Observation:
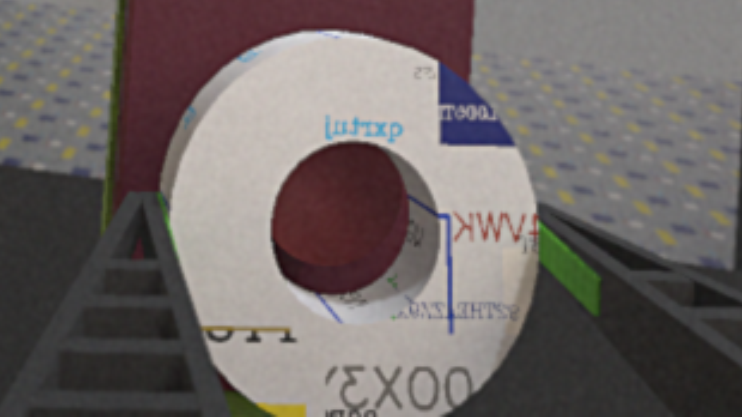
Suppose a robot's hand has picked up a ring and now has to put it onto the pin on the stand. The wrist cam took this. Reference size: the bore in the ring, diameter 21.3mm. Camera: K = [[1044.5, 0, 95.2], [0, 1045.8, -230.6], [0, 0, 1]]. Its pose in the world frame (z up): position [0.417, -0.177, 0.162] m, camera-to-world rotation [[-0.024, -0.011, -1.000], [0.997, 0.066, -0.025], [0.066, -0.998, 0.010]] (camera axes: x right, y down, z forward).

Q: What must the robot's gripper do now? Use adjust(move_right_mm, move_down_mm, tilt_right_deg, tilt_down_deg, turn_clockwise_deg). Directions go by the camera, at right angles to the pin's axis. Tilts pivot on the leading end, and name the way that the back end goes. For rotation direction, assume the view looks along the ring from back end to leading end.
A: adjust(2.6, 1.7, -1, 9, 0)
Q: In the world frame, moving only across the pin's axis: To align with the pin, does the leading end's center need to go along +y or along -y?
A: +y
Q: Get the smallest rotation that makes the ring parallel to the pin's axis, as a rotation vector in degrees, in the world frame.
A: [-1, 9, -1]
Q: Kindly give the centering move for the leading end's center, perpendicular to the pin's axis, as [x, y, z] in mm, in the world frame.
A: [-0.2, 2.7, -1.6]
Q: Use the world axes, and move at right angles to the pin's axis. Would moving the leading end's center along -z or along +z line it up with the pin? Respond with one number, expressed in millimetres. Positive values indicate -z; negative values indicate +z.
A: 1.6
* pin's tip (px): [330, 193]
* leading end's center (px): [331, 209]
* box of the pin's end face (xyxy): [258, 120, 401, 265]
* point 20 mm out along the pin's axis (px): [374, 257]
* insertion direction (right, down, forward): [-0.05, 0.01, 1.00]
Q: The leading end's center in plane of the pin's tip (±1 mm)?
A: no
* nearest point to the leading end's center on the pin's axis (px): [350, 222]
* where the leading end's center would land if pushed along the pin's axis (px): [312, 181]
